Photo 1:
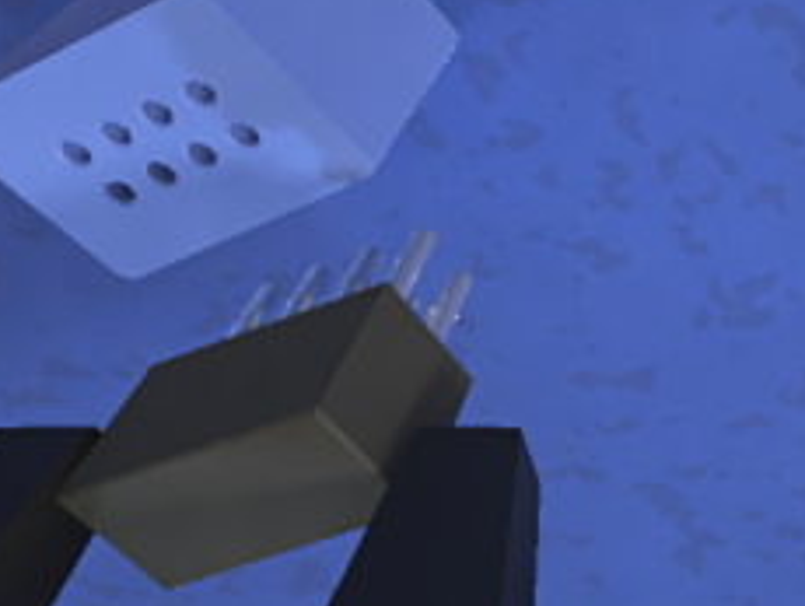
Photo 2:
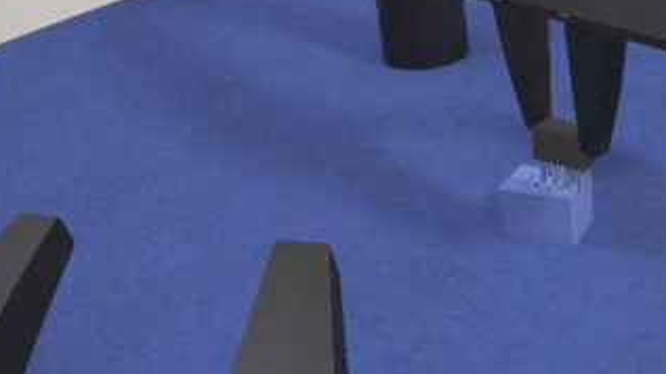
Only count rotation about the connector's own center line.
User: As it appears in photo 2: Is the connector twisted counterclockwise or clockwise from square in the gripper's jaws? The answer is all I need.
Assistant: counterclockwise
